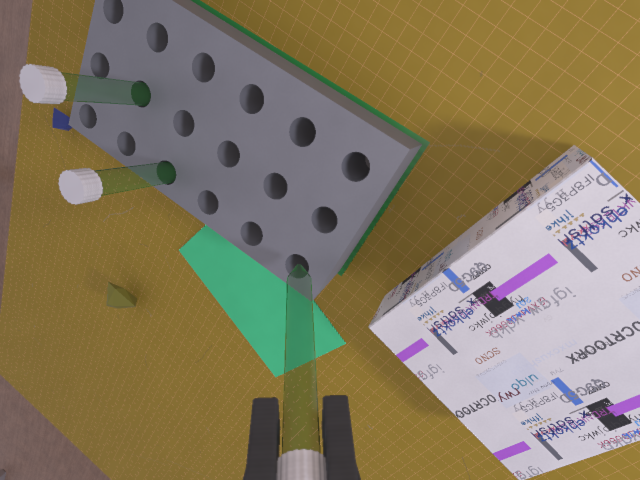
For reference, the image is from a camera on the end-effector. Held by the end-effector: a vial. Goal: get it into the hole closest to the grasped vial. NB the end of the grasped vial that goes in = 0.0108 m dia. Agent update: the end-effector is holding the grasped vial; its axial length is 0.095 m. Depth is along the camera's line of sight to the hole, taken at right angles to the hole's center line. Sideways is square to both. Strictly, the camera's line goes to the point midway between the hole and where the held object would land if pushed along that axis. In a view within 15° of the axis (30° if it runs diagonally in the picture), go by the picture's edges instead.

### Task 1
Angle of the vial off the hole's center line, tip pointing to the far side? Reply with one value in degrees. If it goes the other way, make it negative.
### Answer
5

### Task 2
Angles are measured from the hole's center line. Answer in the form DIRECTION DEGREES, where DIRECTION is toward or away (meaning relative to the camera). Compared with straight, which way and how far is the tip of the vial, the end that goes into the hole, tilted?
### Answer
away 5

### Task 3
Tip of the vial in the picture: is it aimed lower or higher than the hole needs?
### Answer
higher

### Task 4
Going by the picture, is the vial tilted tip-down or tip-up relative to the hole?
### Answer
tip-up

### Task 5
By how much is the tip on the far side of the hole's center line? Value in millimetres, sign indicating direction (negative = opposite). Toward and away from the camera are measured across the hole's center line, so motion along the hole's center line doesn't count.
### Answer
-5.4

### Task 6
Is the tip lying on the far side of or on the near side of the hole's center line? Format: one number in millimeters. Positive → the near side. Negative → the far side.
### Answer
5.4
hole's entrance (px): (297, 266)
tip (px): (298, 266)
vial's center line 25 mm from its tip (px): (299, 304)
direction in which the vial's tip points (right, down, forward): [-0.05, -0.57, 0.82]

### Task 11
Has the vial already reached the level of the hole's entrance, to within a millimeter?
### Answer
no
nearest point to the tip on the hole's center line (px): (290, 271)
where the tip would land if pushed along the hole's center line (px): (305, 261)
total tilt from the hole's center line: 29 degrees
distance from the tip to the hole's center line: 5.4 mm
